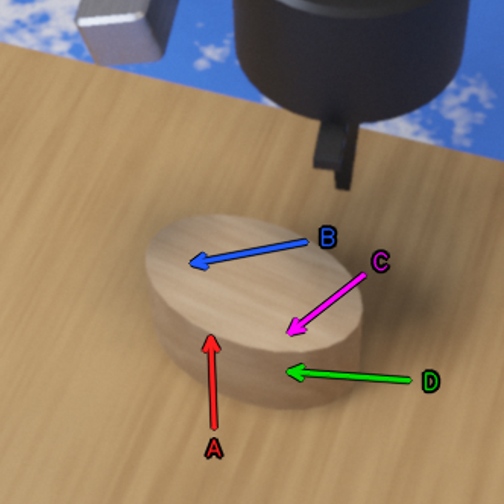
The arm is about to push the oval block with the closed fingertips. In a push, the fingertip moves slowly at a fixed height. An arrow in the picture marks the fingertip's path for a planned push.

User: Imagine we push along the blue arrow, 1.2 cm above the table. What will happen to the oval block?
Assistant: It slides, and turns counterclockwise by about 10° (seen from above).

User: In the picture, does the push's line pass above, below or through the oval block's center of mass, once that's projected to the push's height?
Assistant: Above it

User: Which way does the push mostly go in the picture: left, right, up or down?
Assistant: left

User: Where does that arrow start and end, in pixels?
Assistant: From (305, 241) to (192, 263)
